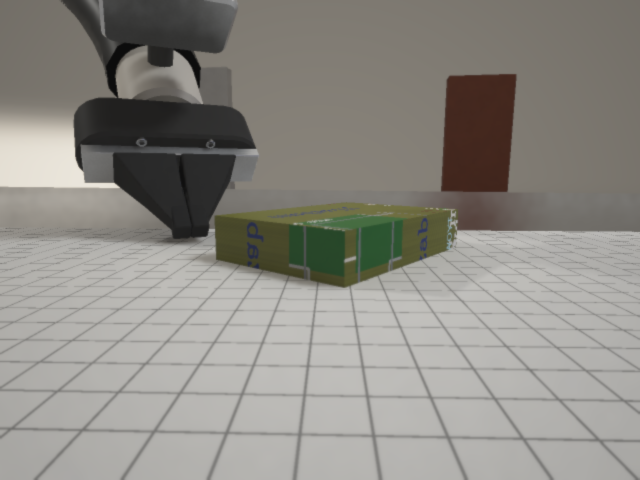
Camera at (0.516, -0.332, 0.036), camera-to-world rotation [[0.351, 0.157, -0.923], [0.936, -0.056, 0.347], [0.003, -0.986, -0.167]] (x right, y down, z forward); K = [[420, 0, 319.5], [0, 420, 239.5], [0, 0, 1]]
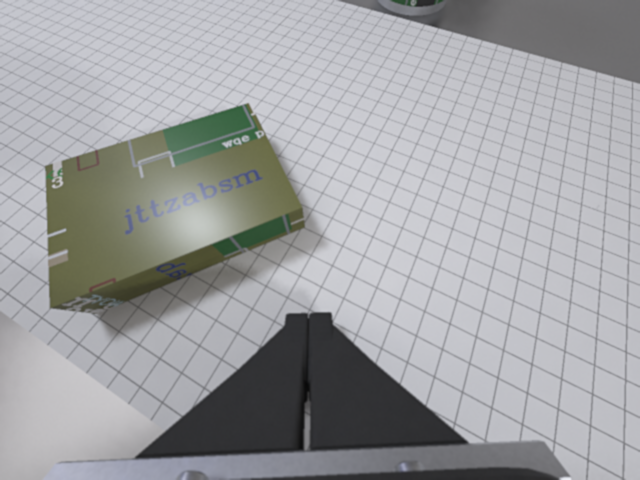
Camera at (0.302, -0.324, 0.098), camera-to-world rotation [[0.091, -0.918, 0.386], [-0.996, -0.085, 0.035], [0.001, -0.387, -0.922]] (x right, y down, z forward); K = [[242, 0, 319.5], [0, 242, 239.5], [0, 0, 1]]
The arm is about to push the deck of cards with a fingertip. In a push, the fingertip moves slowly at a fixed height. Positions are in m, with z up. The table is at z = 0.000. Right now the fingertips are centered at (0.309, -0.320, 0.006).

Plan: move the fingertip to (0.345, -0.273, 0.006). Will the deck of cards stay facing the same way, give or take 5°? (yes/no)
yes

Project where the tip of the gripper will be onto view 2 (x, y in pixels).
(208, 222)
